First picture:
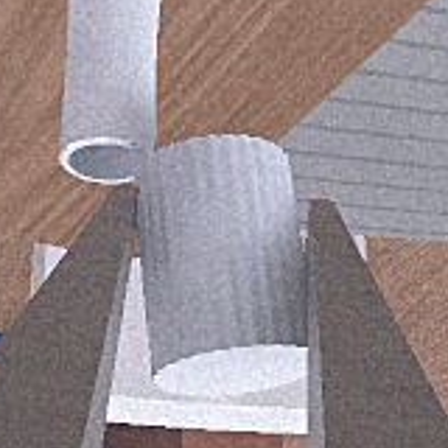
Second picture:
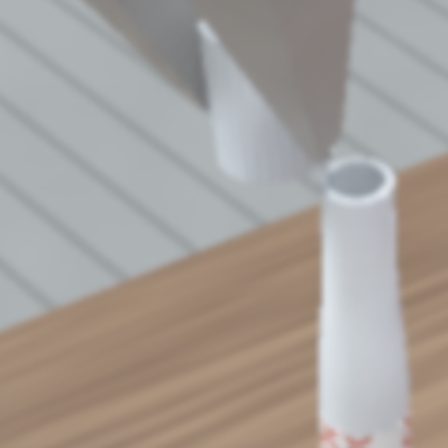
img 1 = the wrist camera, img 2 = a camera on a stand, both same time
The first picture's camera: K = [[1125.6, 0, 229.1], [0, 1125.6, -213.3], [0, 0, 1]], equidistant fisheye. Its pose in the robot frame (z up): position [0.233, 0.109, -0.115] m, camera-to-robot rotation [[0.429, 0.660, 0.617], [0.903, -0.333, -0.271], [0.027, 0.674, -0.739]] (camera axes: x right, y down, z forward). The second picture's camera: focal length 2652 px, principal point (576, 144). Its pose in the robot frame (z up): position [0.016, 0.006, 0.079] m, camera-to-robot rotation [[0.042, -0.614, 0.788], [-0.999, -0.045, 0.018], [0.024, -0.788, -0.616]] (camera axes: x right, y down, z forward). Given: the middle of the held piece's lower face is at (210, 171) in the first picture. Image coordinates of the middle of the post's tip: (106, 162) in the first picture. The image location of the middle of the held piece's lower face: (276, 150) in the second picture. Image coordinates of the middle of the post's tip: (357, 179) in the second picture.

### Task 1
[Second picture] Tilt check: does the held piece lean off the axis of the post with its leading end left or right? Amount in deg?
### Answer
4 degrees right
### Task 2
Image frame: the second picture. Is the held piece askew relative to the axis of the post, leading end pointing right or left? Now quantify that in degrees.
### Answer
4 degrees right
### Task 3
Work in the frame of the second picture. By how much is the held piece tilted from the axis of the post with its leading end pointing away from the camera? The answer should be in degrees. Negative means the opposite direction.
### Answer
-4
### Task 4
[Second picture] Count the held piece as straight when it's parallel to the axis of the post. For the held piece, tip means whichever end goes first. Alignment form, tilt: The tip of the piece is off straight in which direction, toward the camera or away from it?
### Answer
The tip is off straight by 4° toward the camera.
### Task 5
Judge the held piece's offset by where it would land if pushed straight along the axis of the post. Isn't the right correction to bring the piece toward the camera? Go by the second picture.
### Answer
Yes
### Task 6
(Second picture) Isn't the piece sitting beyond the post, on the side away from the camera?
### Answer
Yes
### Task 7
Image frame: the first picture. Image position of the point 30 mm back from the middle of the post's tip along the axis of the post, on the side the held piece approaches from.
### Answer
(98, 402)
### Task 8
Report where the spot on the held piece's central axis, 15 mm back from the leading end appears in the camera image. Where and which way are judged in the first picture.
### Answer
(227, 291)
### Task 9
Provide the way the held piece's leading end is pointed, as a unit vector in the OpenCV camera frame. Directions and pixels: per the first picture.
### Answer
[-0.13, -0.68, 0.72]
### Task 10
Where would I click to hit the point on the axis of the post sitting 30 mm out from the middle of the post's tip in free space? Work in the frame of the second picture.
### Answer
(351, 20)
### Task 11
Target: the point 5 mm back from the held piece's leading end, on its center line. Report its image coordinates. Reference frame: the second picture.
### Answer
(272, 123)
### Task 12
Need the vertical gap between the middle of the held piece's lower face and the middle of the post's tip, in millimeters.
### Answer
3.3
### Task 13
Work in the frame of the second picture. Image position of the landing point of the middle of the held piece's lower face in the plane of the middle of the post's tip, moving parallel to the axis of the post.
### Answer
(277, 167)
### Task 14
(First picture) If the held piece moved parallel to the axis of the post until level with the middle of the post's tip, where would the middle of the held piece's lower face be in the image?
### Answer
(210, 147)
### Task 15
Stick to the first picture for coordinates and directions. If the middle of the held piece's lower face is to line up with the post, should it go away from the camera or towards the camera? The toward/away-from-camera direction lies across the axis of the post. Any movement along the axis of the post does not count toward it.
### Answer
Away
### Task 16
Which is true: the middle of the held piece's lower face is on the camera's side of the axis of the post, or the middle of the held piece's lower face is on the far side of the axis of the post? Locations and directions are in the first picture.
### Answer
Camera's side
